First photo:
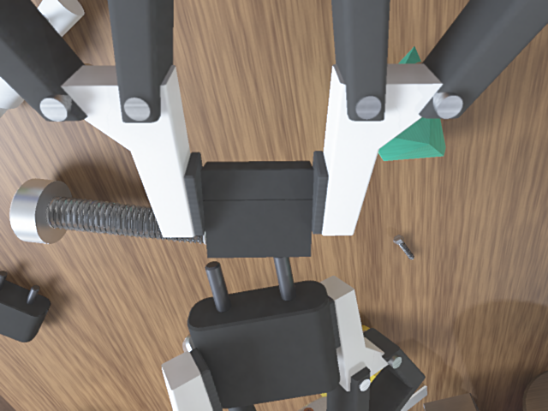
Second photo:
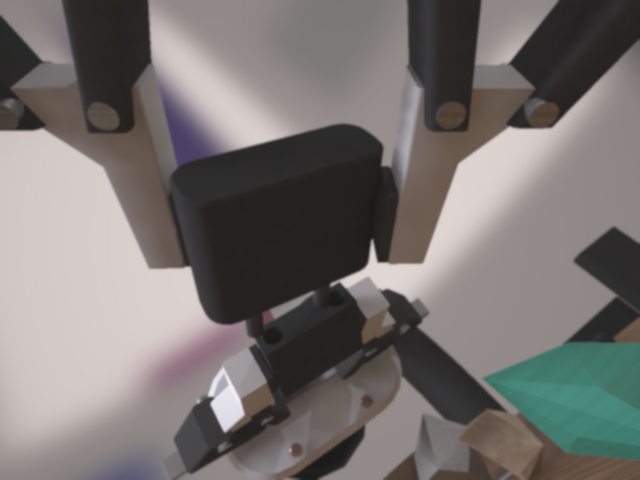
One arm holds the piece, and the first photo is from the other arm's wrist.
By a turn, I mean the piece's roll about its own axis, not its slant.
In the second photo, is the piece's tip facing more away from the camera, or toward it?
away
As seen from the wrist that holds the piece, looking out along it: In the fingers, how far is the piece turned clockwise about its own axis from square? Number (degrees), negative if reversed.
-28
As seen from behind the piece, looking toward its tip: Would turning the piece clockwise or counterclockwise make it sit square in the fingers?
clockwise
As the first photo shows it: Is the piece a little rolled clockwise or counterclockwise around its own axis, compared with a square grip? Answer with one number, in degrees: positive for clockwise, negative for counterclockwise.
28
